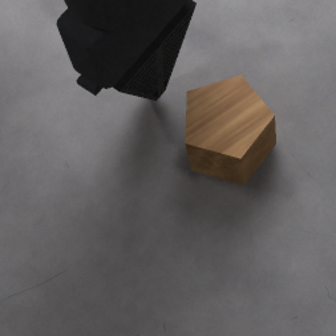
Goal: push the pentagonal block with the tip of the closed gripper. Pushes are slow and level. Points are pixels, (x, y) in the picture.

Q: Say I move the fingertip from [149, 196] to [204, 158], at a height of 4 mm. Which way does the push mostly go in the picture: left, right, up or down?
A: right

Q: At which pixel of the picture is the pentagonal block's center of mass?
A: [227, 130]

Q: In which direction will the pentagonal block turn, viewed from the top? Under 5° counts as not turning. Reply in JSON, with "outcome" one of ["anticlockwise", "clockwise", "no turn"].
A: {"outcome": "no turn"}
